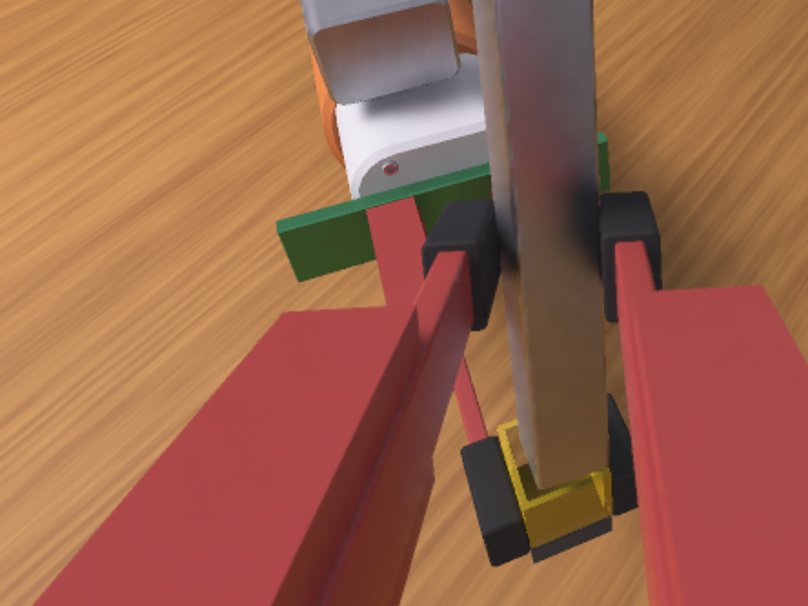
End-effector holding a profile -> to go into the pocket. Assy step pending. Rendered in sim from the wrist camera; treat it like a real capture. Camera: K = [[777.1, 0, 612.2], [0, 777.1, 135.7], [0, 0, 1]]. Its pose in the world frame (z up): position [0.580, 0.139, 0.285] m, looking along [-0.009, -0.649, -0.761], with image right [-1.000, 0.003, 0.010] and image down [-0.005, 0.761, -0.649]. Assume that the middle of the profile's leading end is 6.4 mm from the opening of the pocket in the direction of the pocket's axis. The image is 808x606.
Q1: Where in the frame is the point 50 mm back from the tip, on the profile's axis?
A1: (548, 248)
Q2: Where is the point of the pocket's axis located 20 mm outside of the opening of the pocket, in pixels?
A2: (547, 403)
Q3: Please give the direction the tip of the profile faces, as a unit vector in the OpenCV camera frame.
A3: [0.02, 0.89, 0.45]
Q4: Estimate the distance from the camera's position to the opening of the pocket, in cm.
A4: 17.9 cm
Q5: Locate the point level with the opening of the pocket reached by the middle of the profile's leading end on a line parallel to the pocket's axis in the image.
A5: (564, 464)
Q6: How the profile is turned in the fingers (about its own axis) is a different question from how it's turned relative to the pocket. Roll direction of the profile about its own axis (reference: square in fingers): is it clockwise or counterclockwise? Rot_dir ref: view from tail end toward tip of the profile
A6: Counterclockwise
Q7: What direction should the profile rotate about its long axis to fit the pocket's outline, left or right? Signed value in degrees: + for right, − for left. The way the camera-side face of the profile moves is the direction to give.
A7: 0
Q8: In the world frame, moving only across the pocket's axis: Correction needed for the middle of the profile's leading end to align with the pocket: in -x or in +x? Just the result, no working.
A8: +x
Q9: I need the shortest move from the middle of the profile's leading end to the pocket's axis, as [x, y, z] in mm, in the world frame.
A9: [2.6, -3.0, -0.4]
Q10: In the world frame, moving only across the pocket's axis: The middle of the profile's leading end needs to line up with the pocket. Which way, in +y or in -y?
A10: -y
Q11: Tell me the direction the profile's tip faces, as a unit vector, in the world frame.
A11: [-0.03, 0.38, -0.92]
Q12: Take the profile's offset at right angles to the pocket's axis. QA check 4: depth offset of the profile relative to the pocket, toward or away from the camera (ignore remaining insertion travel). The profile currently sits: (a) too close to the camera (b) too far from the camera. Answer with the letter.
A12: a
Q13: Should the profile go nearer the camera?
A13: No
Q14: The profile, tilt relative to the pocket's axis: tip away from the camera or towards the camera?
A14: Towards
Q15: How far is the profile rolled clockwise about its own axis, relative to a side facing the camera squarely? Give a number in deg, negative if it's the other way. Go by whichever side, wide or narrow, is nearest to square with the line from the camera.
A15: -15
